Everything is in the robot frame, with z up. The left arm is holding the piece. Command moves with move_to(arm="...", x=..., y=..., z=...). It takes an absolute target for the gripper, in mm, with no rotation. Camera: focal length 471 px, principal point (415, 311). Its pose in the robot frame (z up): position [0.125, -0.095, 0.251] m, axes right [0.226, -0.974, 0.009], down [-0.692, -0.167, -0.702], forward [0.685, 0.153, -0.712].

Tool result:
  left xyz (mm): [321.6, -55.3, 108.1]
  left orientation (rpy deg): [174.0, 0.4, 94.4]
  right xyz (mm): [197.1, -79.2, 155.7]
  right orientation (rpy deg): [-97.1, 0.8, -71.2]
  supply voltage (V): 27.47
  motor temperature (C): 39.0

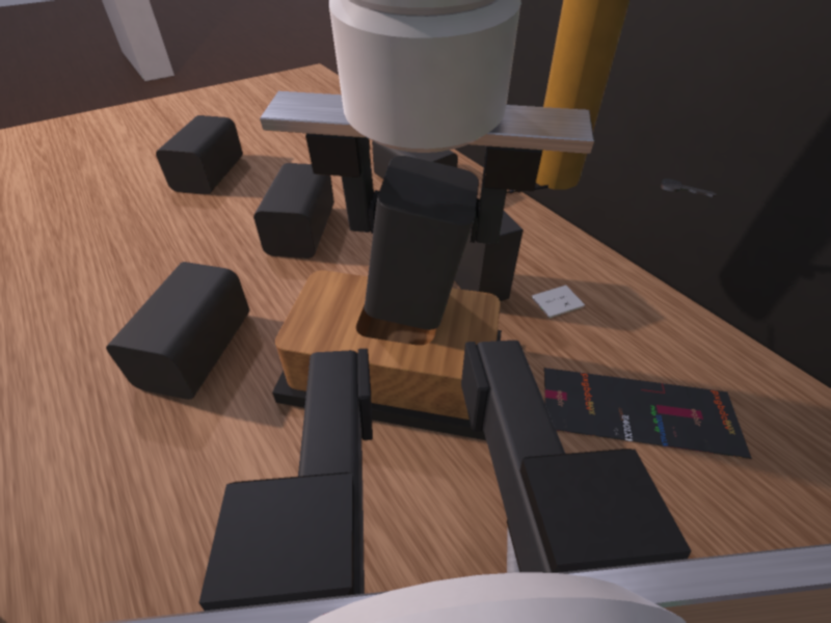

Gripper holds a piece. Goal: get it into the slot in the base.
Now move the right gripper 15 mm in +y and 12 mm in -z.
move_to(arm="right", x=197.1, y=-64.2, z=143.7)
